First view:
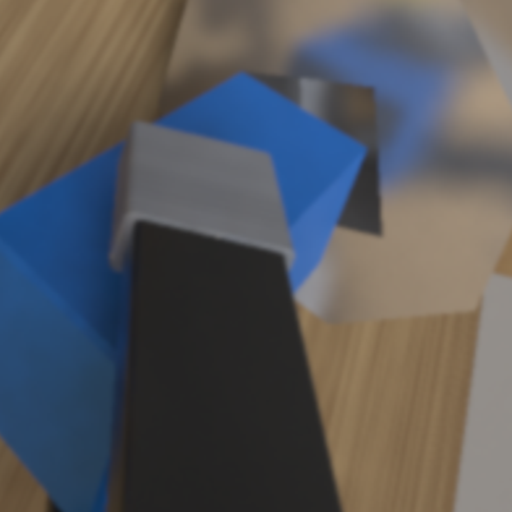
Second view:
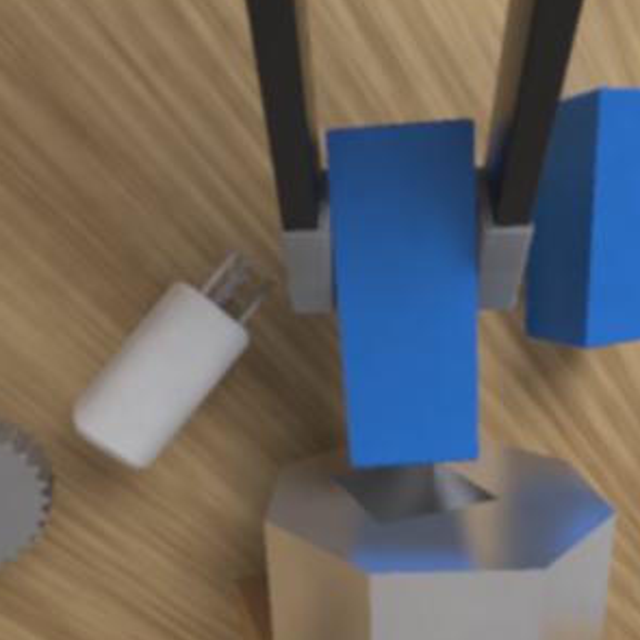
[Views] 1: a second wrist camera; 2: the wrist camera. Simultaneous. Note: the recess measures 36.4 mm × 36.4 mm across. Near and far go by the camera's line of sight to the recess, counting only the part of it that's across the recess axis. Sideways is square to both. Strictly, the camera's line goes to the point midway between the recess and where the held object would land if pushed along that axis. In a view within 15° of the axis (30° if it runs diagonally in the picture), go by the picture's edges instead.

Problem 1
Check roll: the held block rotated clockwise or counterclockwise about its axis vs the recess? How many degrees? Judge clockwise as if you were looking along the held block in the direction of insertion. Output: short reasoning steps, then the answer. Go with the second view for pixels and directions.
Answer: Across its leading end, its midline runs from (357, 447) to (466, 441)
Matched to the recess, that would run from (361, 455) to (458, 434)
So it's rolled about 24° clockwise
Answer: 24° clockwise
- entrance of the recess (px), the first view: (307, 149)
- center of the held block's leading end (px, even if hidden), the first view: (281, 164)
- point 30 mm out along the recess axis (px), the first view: (250, 196)
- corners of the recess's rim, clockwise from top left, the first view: (240, 70), (374, 86), (383, 237), (248, 204)
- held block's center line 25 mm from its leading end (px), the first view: (227, 211)
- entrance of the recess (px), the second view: (410, 486)
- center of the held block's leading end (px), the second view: (411, 444)
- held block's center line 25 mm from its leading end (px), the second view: (407, 358)
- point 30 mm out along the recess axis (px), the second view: (411, 386)
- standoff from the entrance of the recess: 12.7 mm
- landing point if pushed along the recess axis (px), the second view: (411, 485)
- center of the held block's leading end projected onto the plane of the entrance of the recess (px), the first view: (304, 146)
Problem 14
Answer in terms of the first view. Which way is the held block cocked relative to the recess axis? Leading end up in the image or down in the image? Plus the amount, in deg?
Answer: 1° up
